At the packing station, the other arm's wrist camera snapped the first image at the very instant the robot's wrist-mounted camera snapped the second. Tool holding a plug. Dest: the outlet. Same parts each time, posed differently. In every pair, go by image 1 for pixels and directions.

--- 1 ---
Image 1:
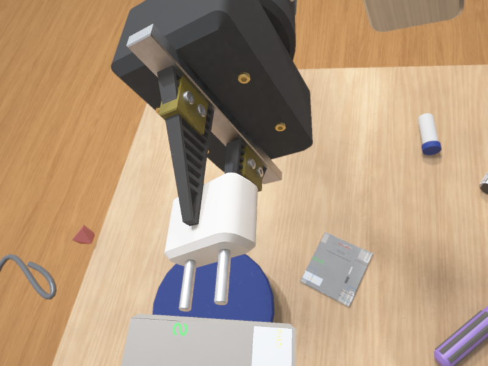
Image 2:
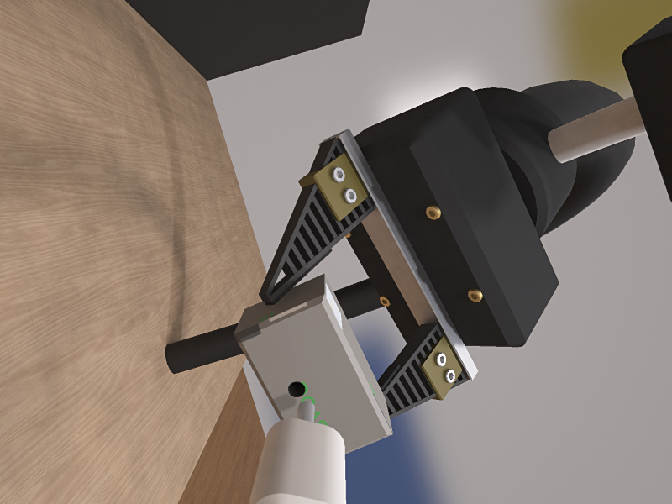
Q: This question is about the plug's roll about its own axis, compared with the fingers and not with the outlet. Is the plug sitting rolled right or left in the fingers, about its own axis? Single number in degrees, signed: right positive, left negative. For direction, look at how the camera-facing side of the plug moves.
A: -14
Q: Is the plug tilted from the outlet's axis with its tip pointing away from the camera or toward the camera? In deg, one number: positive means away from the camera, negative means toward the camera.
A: -2
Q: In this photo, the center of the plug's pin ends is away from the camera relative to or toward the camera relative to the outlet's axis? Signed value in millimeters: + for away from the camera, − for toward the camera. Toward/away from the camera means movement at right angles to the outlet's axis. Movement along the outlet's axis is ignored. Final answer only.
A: +3.8
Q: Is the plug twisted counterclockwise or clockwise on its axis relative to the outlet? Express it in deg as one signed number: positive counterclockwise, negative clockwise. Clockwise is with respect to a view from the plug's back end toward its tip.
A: -40
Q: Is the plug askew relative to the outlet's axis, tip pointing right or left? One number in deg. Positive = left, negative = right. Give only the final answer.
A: -1
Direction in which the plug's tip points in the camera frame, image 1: [-0.05, 0.86, -0.51]

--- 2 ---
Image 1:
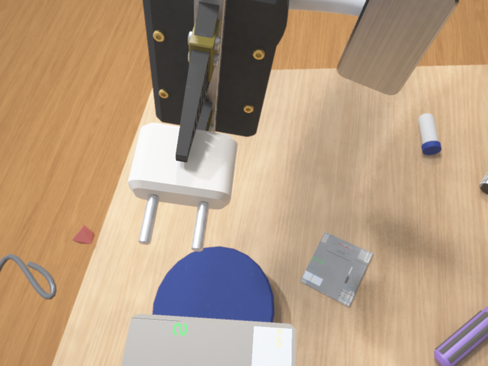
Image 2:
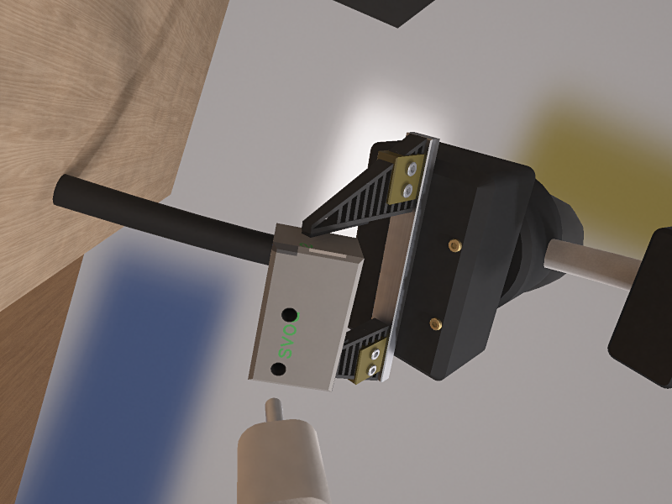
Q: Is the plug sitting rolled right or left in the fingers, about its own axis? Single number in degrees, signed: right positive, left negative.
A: +1
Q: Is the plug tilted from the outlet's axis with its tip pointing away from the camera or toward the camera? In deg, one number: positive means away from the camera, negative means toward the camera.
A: +7
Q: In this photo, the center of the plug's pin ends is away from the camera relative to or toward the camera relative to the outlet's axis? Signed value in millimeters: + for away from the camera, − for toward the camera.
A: +2.5
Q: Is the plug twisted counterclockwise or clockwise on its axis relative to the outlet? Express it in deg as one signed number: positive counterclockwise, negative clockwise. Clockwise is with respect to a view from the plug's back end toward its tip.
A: +12
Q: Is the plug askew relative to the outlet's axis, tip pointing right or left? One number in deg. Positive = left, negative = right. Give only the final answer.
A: +1
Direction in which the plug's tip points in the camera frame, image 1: [-0.10, 0.92, -0.38]

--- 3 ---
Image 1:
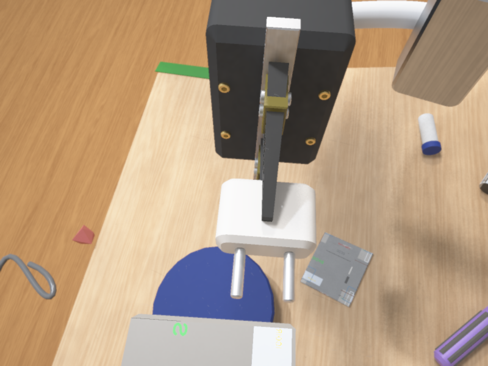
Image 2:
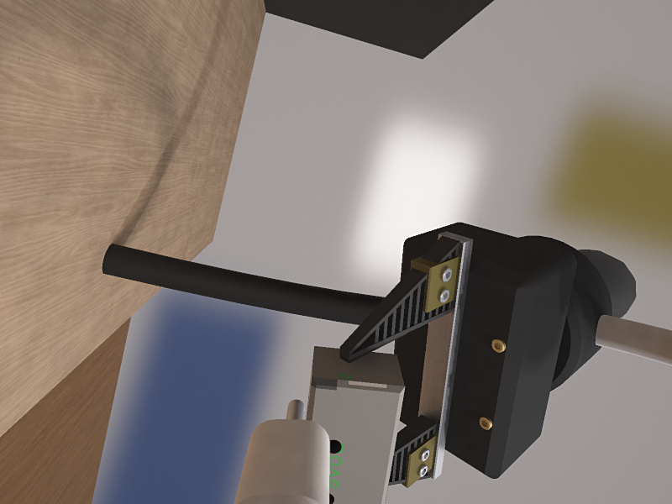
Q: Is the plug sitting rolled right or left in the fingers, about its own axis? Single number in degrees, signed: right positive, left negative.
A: 0
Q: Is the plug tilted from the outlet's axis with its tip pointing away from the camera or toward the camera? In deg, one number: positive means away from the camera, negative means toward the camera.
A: 0
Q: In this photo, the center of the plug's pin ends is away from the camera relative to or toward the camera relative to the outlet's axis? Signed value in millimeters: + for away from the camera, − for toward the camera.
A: +8.7
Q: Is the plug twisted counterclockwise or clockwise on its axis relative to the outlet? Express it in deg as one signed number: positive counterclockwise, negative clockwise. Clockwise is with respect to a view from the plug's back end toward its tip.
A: +6
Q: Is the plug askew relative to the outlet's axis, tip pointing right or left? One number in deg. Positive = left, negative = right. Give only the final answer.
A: 0
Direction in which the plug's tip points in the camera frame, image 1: [-0.07, 0.87, -0.48]

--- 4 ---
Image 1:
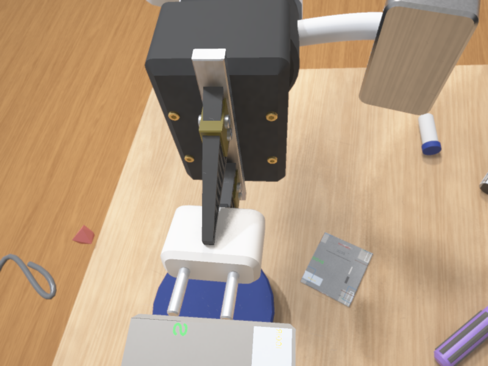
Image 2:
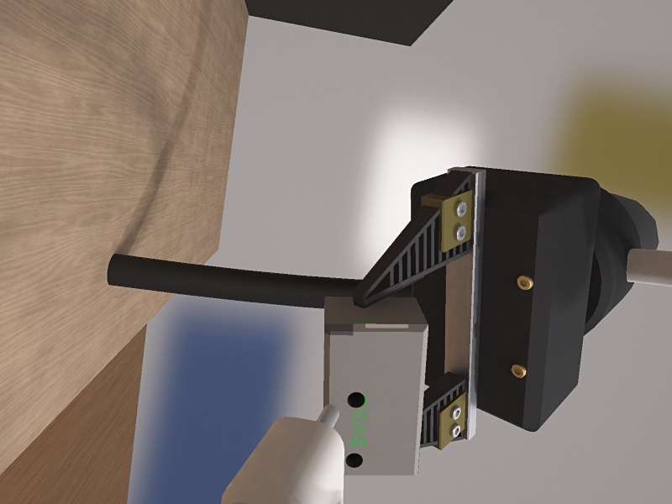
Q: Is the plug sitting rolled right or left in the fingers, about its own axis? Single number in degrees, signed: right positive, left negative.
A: 0
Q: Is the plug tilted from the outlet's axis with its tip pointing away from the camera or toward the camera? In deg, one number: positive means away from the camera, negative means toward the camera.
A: -16
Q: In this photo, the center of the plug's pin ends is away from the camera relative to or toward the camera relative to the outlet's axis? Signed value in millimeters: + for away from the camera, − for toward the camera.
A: +6.7
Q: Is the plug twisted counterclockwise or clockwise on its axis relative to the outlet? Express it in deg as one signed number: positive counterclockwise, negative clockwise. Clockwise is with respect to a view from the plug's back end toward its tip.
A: 0
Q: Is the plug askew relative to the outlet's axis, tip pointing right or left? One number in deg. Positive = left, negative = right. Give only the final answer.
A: +5
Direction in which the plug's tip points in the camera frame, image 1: [-0.12, 0.69, -0.71]
